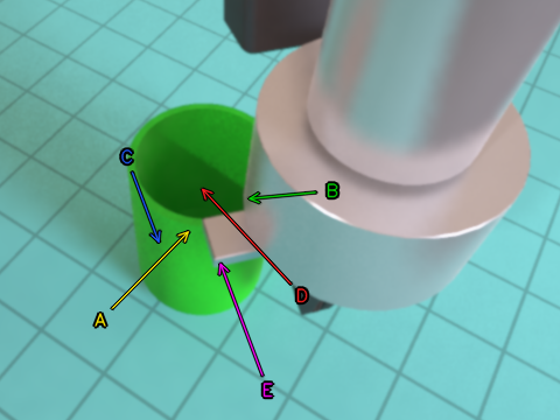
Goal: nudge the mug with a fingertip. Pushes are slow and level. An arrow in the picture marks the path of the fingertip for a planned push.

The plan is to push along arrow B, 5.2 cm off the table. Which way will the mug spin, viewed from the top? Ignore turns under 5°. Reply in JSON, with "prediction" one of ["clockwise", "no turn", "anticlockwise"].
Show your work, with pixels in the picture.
The push goes from [315, 192] to [249, 198].
In the picture, it goes mostly left.
The center of mass is at [212, 214]. Projected to the push's height, it's at [213, 198].
The push's line passes through the center of mass.
Pushing left, through the center of mass, slides it with almost no turn.
Answer: {"prediction": "no turn"}
